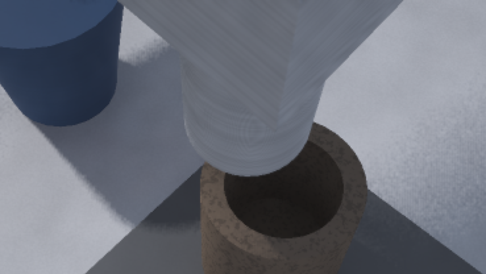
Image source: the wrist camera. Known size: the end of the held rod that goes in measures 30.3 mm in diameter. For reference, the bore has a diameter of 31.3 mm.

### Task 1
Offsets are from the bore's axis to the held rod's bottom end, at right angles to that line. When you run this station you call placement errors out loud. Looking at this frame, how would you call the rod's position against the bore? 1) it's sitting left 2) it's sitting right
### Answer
1
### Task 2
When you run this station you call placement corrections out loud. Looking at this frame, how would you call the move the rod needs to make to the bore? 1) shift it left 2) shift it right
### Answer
2
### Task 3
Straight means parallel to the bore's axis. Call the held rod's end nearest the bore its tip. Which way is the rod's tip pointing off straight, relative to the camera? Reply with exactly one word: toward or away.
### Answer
away
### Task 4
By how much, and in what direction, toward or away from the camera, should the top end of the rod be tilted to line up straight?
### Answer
9° away from the camera
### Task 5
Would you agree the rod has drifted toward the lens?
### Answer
No
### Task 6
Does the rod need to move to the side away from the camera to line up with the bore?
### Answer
No
